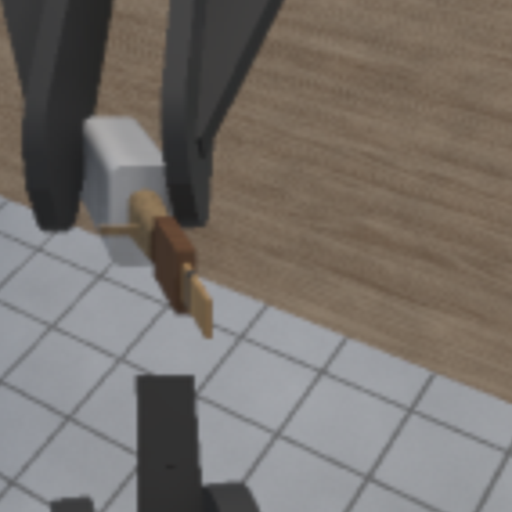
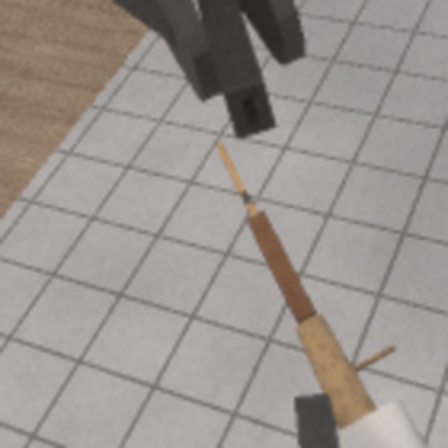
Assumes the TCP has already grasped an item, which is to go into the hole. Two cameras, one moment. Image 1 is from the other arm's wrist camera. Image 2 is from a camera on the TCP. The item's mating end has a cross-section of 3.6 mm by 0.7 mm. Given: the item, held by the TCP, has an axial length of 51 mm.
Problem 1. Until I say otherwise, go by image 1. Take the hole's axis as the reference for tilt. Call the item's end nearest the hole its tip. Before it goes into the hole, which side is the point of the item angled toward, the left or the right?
It's angled toward the right.
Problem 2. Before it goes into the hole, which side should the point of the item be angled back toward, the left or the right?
It should be angled back toward the left.
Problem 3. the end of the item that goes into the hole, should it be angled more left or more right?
left
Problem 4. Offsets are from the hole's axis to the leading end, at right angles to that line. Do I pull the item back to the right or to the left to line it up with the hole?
left
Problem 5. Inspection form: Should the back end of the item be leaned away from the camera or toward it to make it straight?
The back end should be leaned 18° toward the camera.
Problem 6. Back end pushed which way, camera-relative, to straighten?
Toward the camera.
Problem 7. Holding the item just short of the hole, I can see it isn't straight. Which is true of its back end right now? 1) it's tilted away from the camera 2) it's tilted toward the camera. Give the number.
1
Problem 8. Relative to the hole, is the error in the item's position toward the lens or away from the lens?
Toward the lens
